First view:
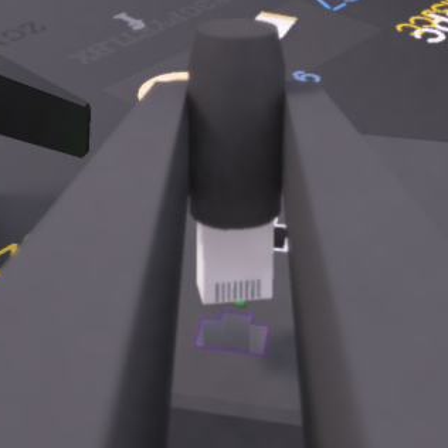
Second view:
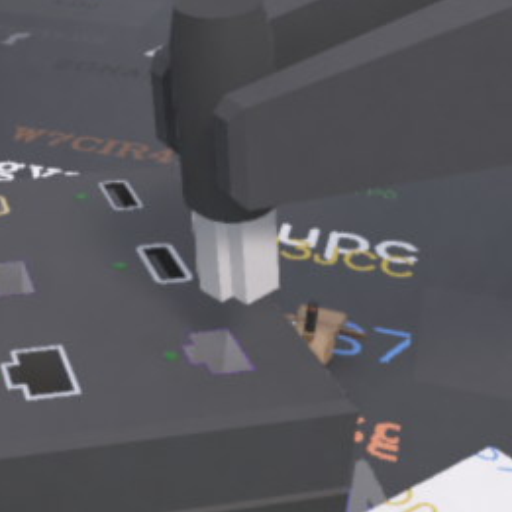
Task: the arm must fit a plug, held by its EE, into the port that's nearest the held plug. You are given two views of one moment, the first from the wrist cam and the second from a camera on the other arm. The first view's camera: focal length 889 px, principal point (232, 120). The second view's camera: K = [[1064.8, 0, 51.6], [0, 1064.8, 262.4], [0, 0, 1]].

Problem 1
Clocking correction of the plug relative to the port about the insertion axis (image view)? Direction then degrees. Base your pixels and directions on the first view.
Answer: CW 20.7 deg
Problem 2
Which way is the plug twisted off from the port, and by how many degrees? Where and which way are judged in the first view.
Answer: Counterclockwise, 20.7°
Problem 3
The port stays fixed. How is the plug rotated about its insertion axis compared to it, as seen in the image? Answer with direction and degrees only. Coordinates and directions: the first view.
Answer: counterclockwise 20.7 degrees
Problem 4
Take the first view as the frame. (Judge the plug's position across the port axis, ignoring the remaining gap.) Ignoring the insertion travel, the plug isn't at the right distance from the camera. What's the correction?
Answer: Move it farther from the camera.
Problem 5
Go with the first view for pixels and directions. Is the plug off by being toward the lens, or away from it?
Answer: Toward the lens, 2 mm.
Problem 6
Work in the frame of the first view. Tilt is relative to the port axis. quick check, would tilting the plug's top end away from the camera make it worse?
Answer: yes
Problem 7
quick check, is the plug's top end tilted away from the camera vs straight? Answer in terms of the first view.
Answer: yes
